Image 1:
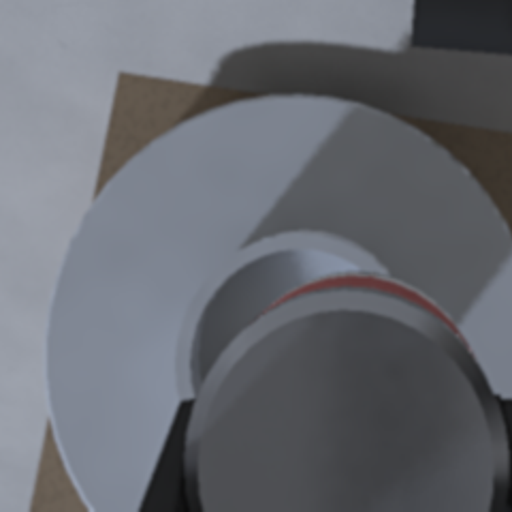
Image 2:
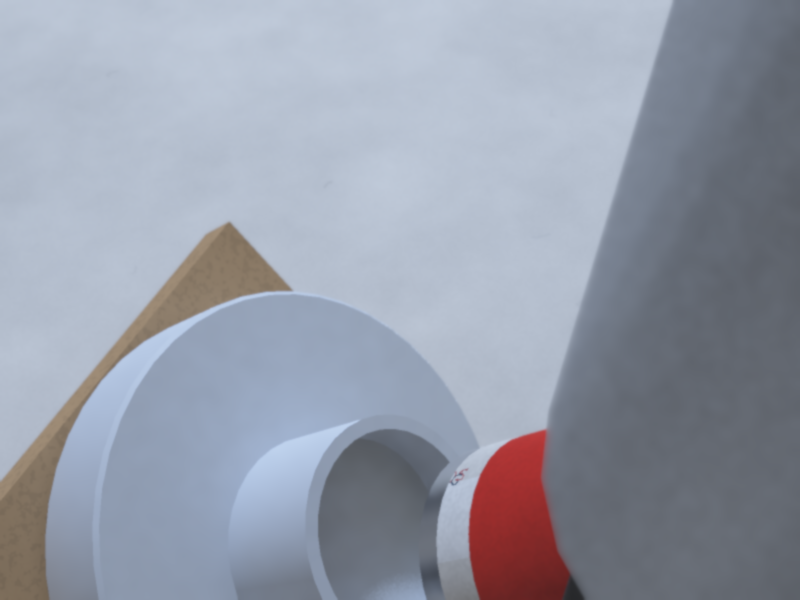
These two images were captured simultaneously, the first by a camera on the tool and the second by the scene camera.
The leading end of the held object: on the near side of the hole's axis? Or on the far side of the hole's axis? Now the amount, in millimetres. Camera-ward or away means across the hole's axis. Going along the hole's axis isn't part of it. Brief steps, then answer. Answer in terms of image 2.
Leading end at [495, 565], hole at [402, 534]
Gap along the axis ≈ 29.0 mm
Pushed straight in, it lands at [379, 581]
Its miss has a component of 29.4 px to the near side
Scale that way ≈ 4.1 px/mm
Offset = 29.4 / 4.1 = 7.2 mm
So: 7.2 mm to the near side
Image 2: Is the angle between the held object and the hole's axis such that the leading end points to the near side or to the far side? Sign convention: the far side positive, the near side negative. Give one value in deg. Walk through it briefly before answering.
Leading end at [495, 565]
10 mm back along its center line: [542, 557]
If it were straight, that would be at [541, 559]
The difference has a component of 0.9 px to the far side
At about 4.24 px/mm, that's 0.9 / 4.24 = 0.2 mm
Its rear end leans asin(0.2 / 10) = 1° that way, so its leading end points to the near side
So: -1
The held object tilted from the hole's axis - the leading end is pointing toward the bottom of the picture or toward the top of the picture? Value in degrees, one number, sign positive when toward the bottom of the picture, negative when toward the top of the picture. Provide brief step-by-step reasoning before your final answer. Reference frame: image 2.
Leading end at [495, 565]
10 mm back along its center line: [542, 557]
If it were straight, that would be at [541, 559]
The difference has a component of 1.9 px toward the top of the picture
At about 6.54 px/mm, that's 1.9 / 6.54 = 0.3 mm
Its rear end leans asin(0.3 / 10) = 2° that way, so its leading end points toward the bottom of the picture
So: 2
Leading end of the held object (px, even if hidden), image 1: [356, 398]
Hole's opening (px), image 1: [298, 360]
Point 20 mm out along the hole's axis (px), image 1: [291, 379]
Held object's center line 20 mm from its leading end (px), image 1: [351, 426]
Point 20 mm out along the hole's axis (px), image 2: [478, 520]
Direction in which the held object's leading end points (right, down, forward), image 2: [-0.67, 0.28, 0.69]
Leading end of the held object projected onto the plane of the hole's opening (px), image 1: [355, 367]
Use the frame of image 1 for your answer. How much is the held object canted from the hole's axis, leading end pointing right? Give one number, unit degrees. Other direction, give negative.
2
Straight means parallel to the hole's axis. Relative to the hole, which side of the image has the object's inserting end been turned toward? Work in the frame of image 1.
Right
